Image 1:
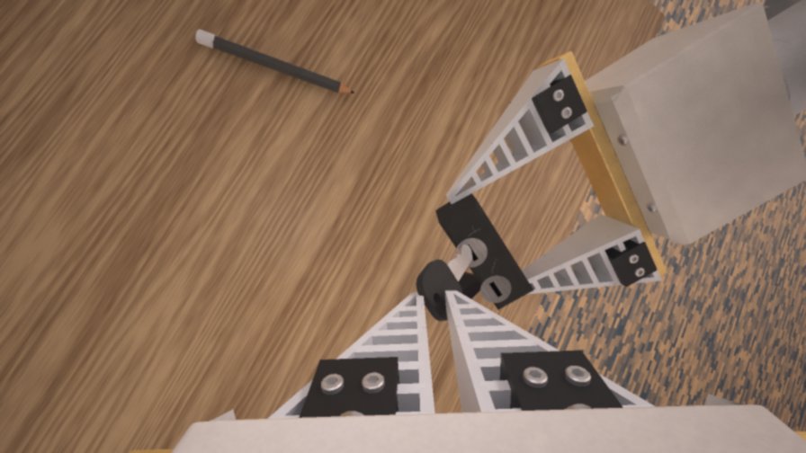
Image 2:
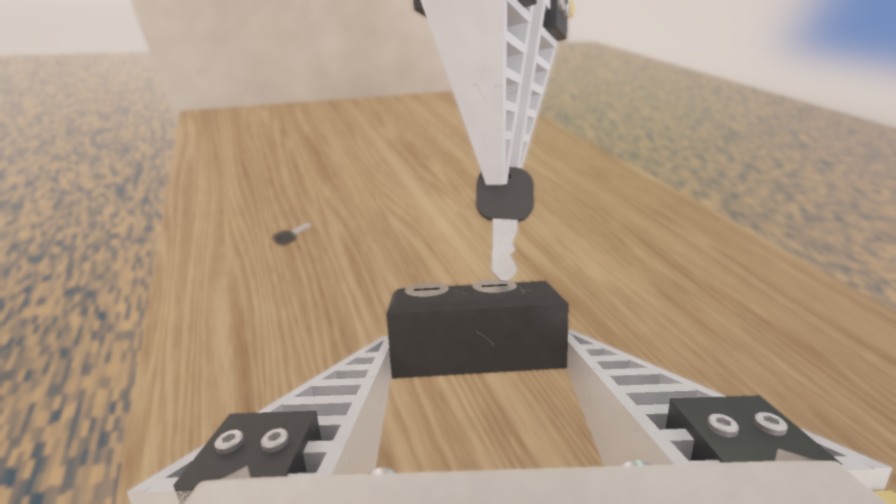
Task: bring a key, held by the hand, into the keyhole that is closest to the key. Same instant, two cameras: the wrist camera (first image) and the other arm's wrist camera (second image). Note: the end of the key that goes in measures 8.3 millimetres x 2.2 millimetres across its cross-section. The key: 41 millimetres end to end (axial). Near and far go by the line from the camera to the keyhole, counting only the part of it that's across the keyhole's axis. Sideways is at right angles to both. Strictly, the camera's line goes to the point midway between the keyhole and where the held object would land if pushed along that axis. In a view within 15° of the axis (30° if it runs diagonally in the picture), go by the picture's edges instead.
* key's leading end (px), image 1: [467, 248]
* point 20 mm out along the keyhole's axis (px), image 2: [493, 225]
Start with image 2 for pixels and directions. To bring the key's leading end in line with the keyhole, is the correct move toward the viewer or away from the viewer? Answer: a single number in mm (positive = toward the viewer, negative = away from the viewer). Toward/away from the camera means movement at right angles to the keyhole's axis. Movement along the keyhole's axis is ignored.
0.6
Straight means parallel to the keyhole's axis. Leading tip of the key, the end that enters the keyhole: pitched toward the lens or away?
Toward the lens
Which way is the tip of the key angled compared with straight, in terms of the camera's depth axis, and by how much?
Toward the camera, 30°
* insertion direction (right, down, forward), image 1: [0.02, -0.31, 0.95]
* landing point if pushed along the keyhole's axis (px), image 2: [504, 285]
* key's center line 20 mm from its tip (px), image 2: [504, 224]
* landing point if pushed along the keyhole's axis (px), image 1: [467, 247]
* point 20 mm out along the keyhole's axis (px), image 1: [480, 272]
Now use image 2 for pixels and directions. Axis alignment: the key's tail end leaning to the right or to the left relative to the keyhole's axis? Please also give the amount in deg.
1 degree right
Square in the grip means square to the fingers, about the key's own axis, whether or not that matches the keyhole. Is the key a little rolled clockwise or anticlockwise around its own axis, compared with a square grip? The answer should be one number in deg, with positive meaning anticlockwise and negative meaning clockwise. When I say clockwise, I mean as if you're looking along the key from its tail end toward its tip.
34
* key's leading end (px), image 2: [504, 281]
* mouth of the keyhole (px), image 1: [471, 252]
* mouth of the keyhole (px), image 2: [494, 285]
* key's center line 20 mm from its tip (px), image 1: [451, 273]
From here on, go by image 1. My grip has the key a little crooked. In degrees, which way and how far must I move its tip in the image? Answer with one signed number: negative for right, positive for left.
30°
